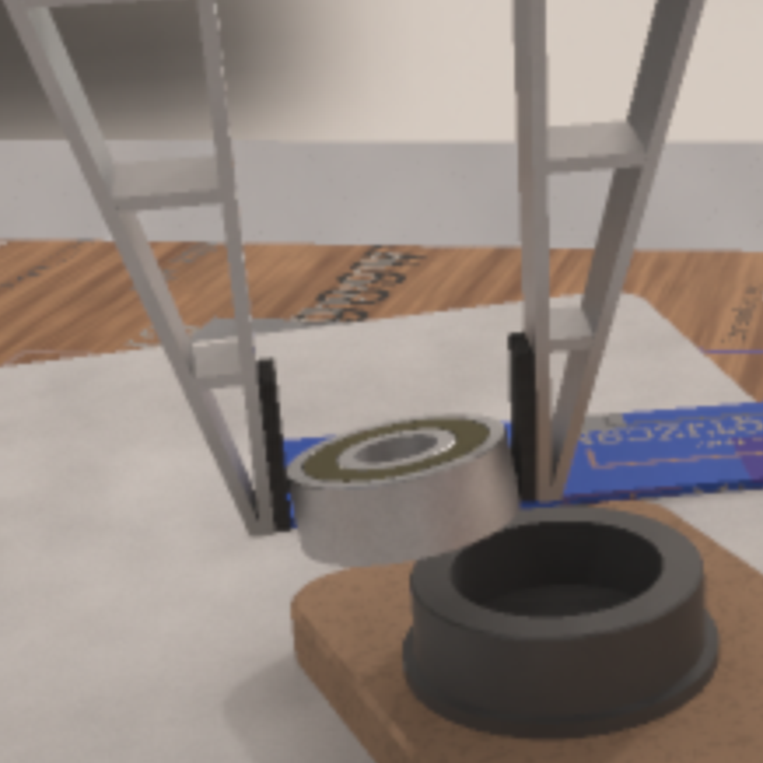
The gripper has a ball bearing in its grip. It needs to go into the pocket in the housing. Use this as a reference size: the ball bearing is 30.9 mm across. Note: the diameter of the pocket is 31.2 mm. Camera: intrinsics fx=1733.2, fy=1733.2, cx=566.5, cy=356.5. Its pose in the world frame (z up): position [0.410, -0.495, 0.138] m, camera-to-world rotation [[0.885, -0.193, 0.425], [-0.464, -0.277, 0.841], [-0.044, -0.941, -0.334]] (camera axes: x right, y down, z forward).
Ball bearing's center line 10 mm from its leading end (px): (397, 455)
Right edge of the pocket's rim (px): (662, 558)
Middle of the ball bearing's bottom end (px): (411, 522)
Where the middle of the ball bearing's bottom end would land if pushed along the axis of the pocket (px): (417, 598)
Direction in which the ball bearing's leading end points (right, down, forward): [0.17, 0.96, 0.24]

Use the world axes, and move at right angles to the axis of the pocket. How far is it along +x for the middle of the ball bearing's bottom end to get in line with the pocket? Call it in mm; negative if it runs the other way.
21.2
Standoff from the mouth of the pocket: 11.7 mm

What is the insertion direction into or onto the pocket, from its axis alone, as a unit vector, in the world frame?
[0.00, 0.00, -1.00]

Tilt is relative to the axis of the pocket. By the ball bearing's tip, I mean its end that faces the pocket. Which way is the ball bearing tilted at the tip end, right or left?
Right

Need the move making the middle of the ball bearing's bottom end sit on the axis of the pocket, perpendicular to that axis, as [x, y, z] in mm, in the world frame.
[21.2, -1.8, 0.0]
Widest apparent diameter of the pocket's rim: 214 px
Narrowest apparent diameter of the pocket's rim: 96 px

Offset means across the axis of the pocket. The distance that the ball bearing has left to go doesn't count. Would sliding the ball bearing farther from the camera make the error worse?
No
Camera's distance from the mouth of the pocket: 25.4 cm
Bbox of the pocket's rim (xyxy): [449, 520, 662, 617]

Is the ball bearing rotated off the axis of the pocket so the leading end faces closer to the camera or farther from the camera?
Closer
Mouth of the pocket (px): (556, 566)
